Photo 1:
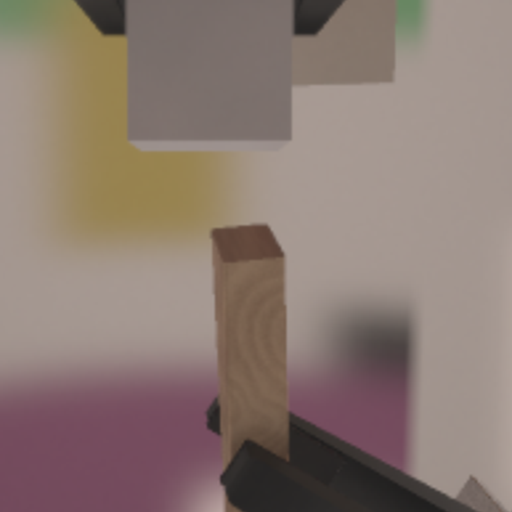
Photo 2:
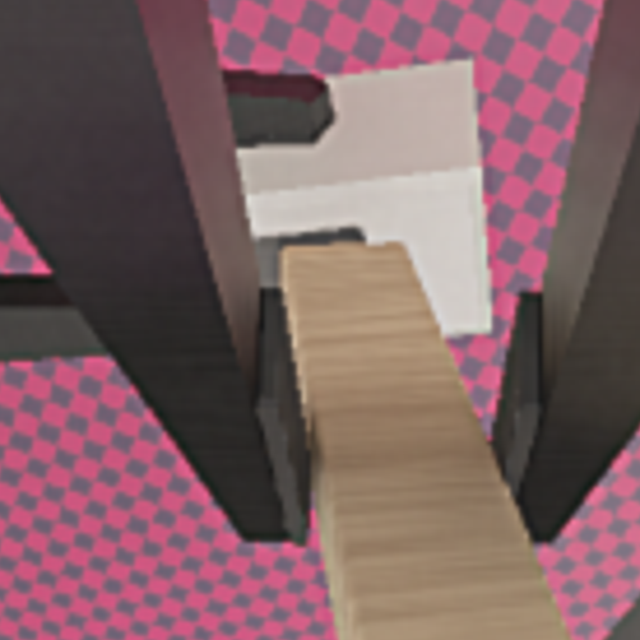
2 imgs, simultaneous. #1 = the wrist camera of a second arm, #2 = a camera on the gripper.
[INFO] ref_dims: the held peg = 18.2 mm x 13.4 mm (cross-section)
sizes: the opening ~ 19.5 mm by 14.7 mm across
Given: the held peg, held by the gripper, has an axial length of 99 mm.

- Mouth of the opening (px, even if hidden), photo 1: (209, 137)
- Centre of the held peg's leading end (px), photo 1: (246, 242)
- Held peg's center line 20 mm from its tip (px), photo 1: (249, 323)
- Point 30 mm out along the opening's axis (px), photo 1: (209, 280)
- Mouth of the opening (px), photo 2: (311, 279)
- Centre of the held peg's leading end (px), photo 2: (344, 291)
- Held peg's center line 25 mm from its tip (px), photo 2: (365, 364)
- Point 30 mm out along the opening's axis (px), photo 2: (296, 368)
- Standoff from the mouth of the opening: 23.9 mm
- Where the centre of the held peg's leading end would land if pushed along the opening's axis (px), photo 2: (352, 224)
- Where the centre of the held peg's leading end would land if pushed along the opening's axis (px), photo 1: (246, 133)

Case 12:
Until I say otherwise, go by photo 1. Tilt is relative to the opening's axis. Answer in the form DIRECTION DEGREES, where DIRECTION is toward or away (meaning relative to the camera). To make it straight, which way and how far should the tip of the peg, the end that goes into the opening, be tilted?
away 10

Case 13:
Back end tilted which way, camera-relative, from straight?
Away from the camera.

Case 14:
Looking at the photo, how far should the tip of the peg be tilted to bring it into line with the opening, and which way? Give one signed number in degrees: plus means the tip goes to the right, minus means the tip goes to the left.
2°

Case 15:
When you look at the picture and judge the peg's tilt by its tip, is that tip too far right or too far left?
The tip is too far left.

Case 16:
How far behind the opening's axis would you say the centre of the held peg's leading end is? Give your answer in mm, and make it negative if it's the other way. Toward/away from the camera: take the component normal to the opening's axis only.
8.3

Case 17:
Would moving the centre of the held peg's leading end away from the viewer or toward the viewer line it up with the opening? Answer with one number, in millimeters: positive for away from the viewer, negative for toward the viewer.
-8.3

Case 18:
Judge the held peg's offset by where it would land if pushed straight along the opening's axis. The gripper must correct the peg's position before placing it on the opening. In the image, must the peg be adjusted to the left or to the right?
To the left

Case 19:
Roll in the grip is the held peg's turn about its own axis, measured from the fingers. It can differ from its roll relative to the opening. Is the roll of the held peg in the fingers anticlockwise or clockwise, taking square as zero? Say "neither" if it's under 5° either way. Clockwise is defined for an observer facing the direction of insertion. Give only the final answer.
neither

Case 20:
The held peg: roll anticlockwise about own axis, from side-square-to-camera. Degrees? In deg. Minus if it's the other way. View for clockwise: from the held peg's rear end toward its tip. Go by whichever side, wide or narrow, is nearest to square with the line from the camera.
-10

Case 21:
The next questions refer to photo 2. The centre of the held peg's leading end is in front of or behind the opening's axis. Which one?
In front
